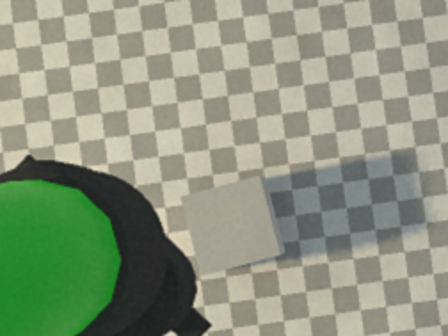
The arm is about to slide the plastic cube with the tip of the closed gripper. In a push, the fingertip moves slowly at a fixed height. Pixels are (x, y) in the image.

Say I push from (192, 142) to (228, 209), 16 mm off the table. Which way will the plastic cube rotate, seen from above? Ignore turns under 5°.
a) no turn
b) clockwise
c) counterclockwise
a
